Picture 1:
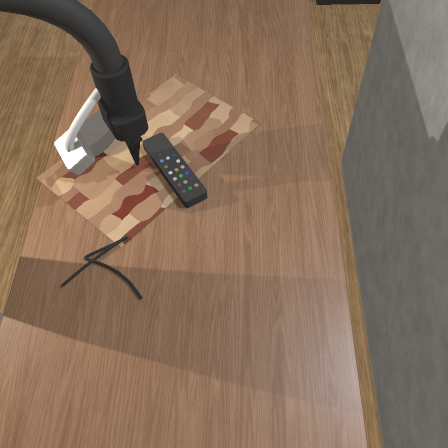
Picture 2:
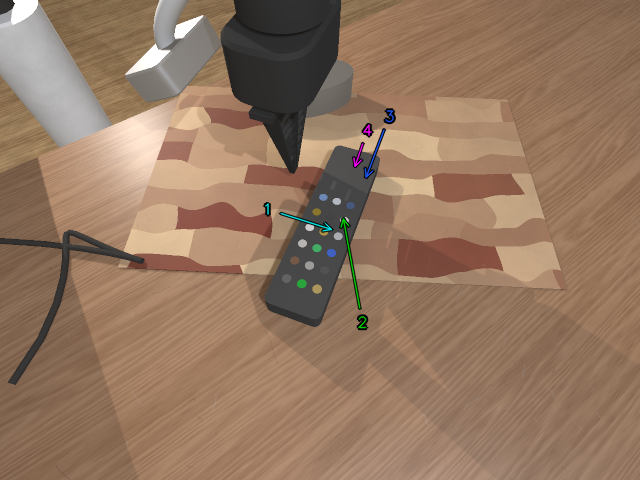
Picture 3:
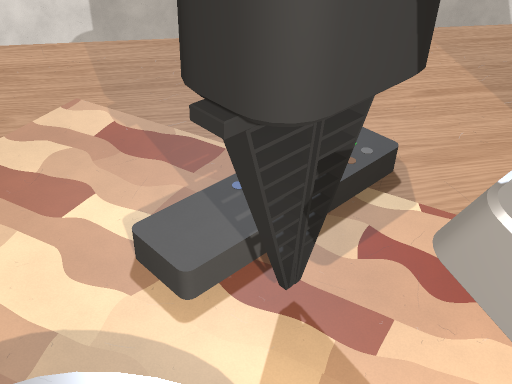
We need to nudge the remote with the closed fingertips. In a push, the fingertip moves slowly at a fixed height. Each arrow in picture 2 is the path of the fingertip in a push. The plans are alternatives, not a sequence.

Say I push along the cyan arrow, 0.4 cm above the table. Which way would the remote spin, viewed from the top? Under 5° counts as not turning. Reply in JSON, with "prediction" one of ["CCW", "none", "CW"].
{"prediction": "none"}

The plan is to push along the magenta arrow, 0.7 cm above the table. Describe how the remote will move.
It slides along with almost no turn.
